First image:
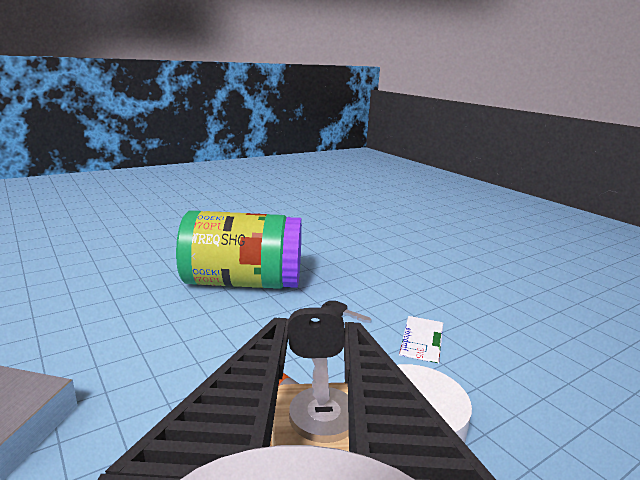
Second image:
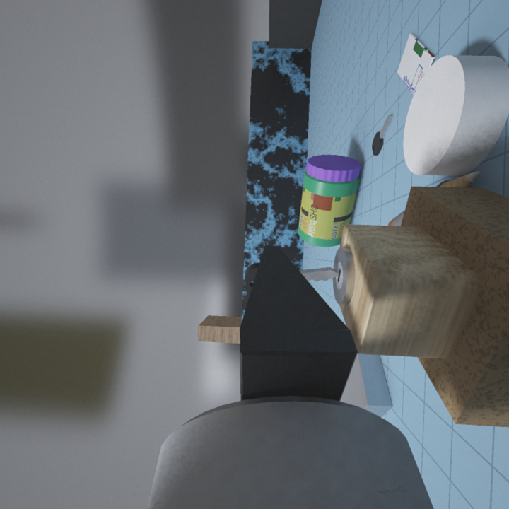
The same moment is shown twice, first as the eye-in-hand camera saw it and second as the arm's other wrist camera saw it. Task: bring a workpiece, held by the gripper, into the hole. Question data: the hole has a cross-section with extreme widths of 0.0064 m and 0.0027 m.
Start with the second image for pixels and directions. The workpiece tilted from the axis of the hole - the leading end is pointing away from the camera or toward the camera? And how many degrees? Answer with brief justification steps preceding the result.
If it were straight, the workpiece would be seen about 76° from end-on
It's seen about 75° from end-on
Its back end leans 76 - 75 = 1° toward the camera, so its leading end points away from the camera
Answer: Away, 1°
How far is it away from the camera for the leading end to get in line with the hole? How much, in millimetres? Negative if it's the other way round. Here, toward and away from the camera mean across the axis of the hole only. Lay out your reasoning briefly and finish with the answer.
The second image: leading end at (336, 273), hole at (339, 275)
The first image: leading end at (321, 402), hole at (323, 409)
Let g be the gap along the axis, d the offset away from the second image's camera, and s the offset downward in the second image
s ≈ -1.1 mm
In the second image it looks 1.1 mm out along the axis: 0.97 g + 0.24 d = 1.1
In the first image it looks -1.0 mm across the axis (right is positive): -0.65 d - 0.76 s = -1.0
Solving: g = 0.4 mm, d = 2.8 mm
Answer: -2.8
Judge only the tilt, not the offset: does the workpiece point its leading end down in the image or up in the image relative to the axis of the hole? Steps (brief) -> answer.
Leading end at (336, 273)
30 mm back along its center line: (271, 280)
If it were straight, that would be at (270, 270)
The difference has a component of 9.6 px down in the image
At about 2.19 px/mm, that's 9.6 / 2.19 = 4.4 mm
Its back end leans asin(4.4 / 30) = 8° that way, so its leading end points up in the image
Answer: Up
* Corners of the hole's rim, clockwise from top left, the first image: (314, 407), (332, 406), (333, 411), (315, 412)
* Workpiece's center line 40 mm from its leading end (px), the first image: (314, 315)
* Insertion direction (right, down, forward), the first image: [-0.05, 0.93, 0.37]
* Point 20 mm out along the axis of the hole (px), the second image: (294, 273)
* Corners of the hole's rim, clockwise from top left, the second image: (339, 267), (340, 271), (338, 283), (337, 280)
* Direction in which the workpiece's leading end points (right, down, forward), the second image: [0.99, -0.11, -0.01]
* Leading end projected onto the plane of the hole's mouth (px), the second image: (337, 273)
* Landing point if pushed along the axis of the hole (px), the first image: (321, 403)
